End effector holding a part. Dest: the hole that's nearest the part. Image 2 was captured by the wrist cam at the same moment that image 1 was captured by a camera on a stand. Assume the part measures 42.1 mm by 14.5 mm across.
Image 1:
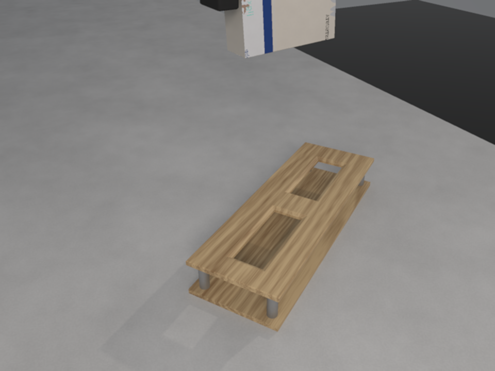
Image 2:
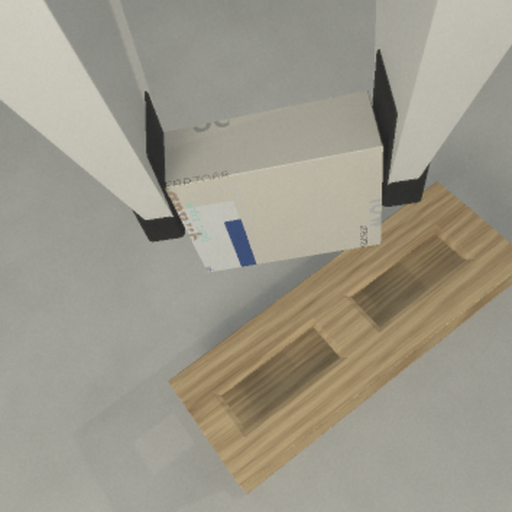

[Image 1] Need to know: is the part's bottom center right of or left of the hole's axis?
right
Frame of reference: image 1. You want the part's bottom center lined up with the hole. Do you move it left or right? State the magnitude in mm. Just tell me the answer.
left, 2.9 mm
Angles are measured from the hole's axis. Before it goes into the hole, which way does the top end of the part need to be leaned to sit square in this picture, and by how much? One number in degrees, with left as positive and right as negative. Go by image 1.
-3.3°
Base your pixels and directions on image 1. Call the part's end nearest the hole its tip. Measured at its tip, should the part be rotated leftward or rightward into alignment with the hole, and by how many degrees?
Leftward, 3.3°
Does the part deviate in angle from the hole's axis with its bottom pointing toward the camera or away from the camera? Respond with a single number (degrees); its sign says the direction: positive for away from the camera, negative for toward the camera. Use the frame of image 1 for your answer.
0.0
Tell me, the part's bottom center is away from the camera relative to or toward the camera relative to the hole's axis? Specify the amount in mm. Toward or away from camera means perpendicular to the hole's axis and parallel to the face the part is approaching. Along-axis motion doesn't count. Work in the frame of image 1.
away, 13.4 mm
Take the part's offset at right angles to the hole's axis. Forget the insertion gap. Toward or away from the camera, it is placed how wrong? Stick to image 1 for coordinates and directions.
Too far away from the camera
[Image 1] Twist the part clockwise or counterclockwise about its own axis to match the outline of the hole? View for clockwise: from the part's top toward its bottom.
counterclockwise
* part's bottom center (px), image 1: x=281, y=44
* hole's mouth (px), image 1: x=269, y=234
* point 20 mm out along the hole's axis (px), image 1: x=270, y=200
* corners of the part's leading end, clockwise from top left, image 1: x=227, y=50, x=313, y=31, x=334, y=38, x=245, y=58
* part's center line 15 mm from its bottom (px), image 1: x=280, y=5
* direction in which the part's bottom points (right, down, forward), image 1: [0.07, 0.85, 0.53]
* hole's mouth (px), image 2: x=280, y=375
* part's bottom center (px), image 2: x=288, y=233
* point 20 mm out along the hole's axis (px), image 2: x=275, y=358
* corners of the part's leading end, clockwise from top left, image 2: x=204, y=223, x=368, y=194, x=380, y=244, x=207, y=272
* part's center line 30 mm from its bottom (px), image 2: x=271, y=160
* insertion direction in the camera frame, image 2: [0.17, 0.46, 0.87]
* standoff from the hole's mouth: 87.7 mm
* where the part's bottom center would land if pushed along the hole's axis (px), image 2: x=303, y=347
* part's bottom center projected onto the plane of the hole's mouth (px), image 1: x=275, y=218
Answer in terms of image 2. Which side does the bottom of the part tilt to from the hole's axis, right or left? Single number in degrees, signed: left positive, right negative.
-2.7
